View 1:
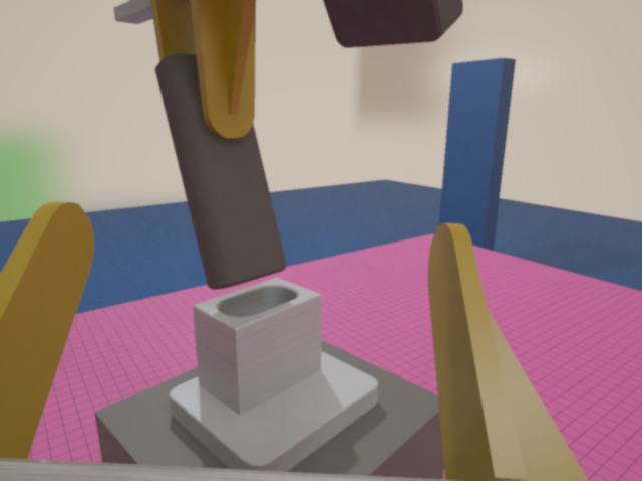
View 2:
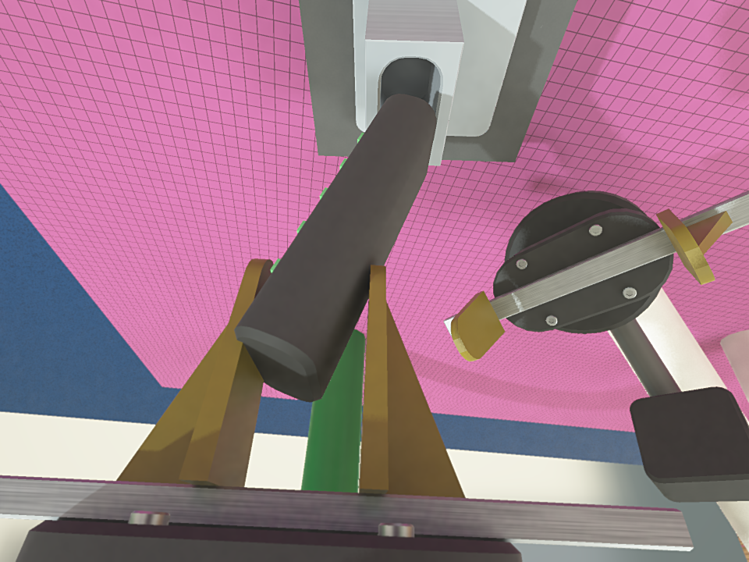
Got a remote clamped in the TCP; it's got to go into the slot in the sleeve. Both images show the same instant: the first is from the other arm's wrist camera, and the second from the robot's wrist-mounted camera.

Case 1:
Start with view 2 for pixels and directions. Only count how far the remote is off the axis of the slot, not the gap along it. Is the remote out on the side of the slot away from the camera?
Yes
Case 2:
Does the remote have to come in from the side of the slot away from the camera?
Yes
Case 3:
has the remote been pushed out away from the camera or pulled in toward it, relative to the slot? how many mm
pushed out away from the camera, 4 mm
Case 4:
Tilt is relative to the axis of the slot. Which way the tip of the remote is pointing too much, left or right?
It points too much to the right.
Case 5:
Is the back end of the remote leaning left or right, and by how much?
Left, 19°
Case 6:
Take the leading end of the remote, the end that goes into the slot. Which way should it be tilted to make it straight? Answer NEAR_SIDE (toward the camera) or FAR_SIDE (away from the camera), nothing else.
NEAR_SIDE
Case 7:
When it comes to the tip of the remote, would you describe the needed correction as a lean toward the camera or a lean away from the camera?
Toward
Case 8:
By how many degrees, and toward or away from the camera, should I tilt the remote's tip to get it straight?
2 degrees, toward the camera.
